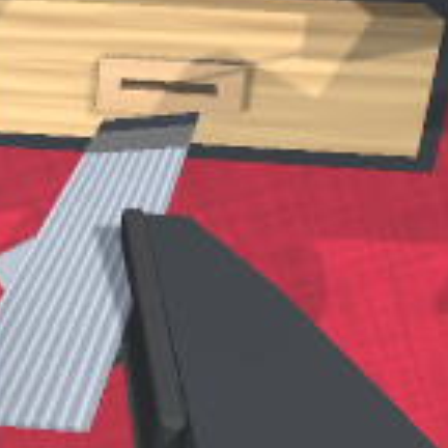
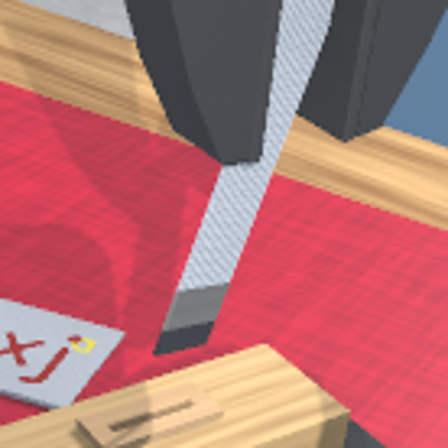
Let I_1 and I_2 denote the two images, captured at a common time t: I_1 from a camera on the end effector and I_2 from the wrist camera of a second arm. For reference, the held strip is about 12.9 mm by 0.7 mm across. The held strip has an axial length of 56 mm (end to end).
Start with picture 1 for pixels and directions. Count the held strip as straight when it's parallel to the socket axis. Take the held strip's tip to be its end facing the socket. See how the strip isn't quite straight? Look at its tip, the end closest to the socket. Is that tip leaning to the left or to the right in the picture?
Right
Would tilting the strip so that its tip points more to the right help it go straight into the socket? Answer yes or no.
no
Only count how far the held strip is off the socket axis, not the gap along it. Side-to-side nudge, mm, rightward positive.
3.8 mm
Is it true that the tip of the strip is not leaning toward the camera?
Yes
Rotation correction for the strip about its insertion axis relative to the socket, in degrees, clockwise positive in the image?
+18
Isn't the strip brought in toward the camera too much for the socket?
Yes
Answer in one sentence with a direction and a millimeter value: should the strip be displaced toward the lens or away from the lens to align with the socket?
It should be displaced 1.4 mm away from the lens.
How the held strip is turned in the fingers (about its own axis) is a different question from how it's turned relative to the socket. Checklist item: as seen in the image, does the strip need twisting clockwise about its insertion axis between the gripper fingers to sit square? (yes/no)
Yes
